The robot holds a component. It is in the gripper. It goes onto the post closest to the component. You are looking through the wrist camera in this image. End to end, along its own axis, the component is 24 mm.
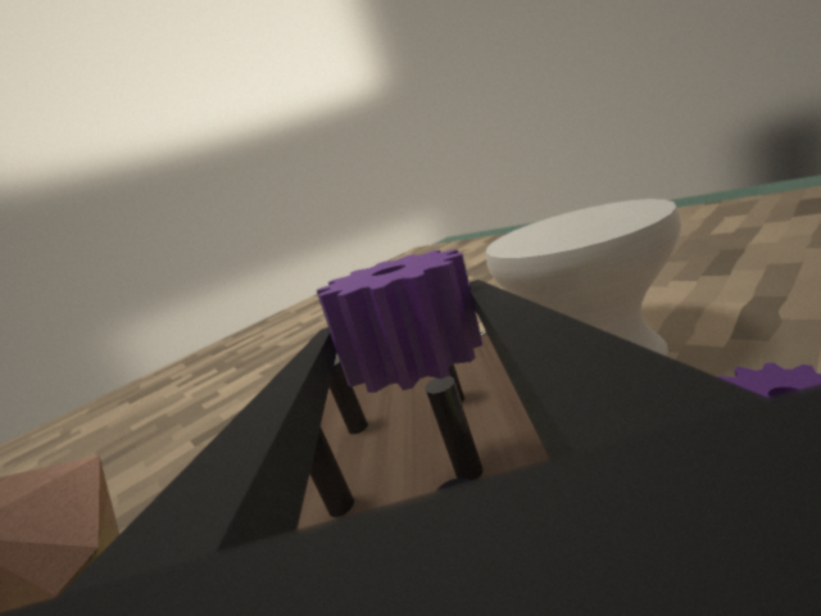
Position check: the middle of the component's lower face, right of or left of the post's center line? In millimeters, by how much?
Left, 4.3 mm
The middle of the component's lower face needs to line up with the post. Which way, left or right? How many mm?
Right, 4.3 mm
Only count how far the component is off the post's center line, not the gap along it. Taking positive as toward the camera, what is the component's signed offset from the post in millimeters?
+3.2 mm
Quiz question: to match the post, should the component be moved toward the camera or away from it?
Away from it
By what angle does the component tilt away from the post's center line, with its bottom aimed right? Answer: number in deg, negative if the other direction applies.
-4
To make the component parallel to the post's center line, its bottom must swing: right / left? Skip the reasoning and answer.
Right
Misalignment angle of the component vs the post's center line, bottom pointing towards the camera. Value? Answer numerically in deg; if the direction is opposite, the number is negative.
1
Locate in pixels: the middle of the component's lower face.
[412, 355]
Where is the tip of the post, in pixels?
[439, 384]
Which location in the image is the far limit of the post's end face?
[436, 377]
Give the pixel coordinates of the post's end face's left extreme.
[425, 389]
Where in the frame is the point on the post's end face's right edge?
[453, 379]
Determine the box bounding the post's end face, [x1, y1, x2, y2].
[424, 376, 454, 393]
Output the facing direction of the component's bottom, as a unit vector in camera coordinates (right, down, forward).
[0.25, 0.93, 0.26]
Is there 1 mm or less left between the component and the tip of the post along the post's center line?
No
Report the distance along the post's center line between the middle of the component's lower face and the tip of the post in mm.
12.3 mm
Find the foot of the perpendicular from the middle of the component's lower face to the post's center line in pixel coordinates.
[426, 345]
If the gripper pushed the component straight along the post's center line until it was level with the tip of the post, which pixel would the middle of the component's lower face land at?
[426, 394]
